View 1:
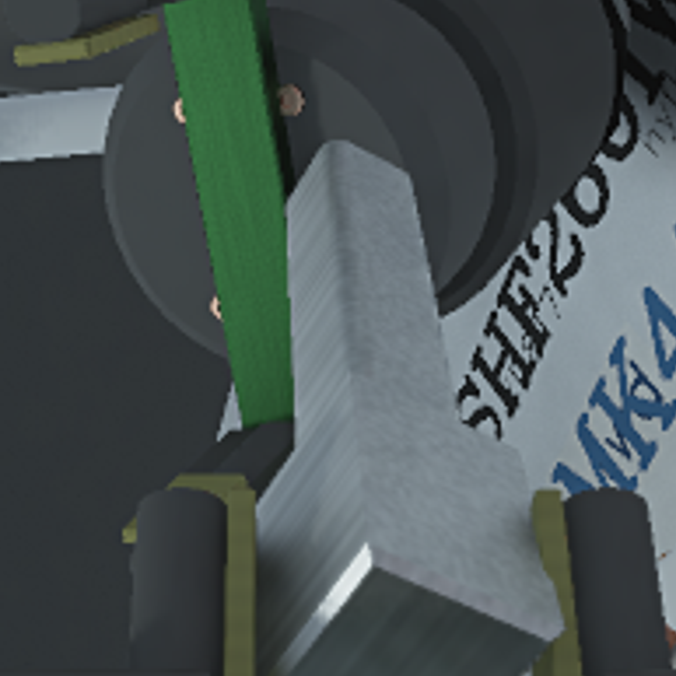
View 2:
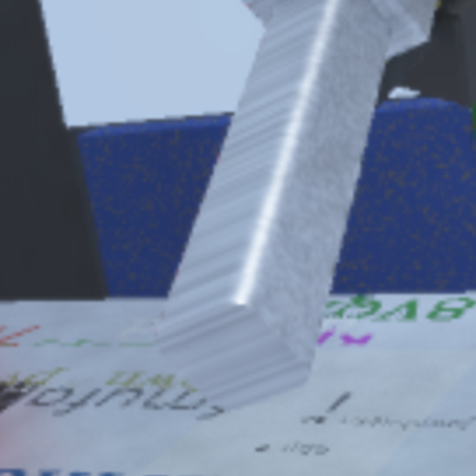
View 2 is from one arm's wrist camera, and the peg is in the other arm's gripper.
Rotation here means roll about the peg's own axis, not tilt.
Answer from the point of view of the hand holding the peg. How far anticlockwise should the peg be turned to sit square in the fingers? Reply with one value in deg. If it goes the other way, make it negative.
29
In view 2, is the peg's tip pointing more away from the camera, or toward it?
Toward
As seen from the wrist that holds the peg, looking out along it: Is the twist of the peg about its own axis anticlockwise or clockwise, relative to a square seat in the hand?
Clockwise
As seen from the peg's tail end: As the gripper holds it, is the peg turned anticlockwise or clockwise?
Clockwise
